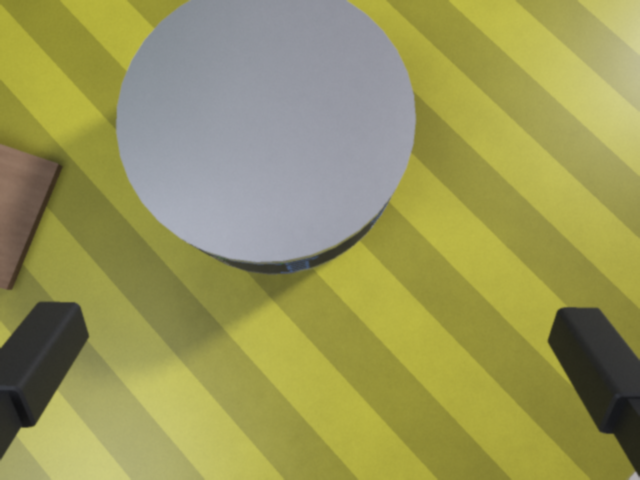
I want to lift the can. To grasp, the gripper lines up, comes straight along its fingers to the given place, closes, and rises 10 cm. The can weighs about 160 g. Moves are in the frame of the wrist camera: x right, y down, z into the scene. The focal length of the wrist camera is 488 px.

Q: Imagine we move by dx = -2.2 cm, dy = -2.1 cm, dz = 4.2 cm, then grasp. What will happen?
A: It slips out as the fingers close.

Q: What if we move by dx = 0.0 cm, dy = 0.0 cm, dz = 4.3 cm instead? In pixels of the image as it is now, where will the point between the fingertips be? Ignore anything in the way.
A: (318, 299)

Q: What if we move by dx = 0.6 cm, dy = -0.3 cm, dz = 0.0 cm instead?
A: (345, 309)

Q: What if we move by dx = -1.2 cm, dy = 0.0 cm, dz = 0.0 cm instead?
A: (265, 322)
